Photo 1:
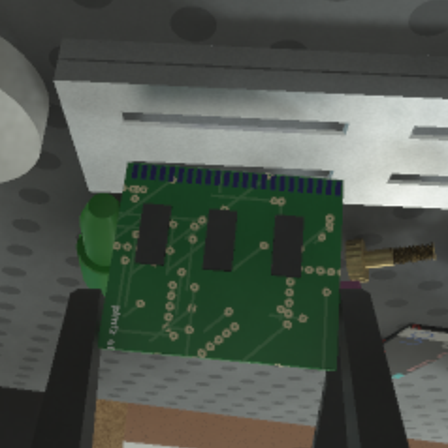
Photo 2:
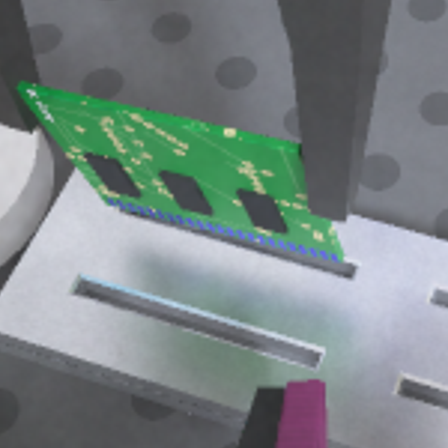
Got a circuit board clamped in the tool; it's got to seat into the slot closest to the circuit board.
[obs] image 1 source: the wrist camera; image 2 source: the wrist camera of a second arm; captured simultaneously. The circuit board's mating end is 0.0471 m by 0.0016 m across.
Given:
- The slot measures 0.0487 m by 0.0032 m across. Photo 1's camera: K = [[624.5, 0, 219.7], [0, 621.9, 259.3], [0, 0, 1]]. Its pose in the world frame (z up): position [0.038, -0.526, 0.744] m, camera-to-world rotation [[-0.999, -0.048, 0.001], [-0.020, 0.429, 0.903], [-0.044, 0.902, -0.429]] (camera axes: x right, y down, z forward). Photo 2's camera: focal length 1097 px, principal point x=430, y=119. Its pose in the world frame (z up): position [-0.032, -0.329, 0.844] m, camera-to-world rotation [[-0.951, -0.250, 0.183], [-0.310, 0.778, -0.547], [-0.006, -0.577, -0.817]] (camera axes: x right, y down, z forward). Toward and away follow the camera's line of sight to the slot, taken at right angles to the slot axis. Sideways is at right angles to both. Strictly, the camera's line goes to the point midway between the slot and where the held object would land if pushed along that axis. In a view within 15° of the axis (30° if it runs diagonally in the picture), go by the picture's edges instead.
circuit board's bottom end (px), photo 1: x=234, y=172
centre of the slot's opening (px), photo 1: x=233, y=123
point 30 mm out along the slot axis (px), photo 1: x=227, y=245
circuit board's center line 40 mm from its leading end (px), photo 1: x=216, y=352
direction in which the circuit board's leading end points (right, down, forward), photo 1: [0.10, -0.94, 0.33]
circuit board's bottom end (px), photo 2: x=222, y=229
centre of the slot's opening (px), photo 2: x=235, y=236
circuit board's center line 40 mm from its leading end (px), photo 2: x=157, y=119
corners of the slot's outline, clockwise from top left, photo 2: x=126, y=196, x=357, y=263, x=351, y=277, x=118, y=209
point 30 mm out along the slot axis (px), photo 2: x=209, y=149
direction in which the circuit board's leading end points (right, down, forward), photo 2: [0.09, 0.50, 0.86]
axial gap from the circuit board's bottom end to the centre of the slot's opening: 9.8 mm
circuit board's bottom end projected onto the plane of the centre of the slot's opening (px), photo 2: x=231, y=255
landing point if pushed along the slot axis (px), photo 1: x=236, y=135
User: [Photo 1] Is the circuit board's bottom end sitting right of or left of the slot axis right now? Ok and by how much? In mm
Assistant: right, 0.8 mm
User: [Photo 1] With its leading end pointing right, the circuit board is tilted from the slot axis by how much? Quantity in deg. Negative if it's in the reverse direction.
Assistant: 3.0
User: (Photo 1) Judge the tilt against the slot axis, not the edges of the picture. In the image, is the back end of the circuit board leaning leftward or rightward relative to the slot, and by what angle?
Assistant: Leftward, 3.0°
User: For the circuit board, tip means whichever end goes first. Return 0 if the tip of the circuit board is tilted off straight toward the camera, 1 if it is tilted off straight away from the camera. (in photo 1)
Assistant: 0
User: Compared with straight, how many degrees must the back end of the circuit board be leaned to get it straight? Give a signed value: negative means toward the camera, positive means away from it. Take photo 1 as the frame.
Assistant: -6.0°
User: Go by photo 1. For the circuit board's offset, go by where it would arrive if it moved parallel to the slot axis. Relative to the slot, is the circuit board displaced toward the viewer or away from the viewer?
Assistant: Away from the viewer
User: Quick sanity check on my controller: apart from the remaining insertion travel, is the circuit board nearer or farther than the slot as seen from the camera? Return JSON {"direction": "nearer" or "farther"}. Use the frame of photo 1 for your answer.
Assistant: {"direction": "farther"}
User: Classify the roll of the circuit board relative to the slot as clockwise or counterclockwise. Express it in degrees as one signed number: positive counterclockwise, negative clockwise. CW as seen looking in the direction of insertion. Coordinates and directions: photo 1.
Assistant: 1.2
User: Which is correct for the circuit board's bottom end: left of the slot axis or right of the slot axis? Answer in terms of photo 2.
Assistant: left
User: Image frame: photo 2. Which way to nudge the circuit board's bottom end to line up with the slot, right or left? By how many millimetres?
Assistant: right, 2.0 mm
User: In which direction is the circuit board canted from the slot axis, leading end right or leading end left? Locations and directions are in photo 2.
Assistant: right
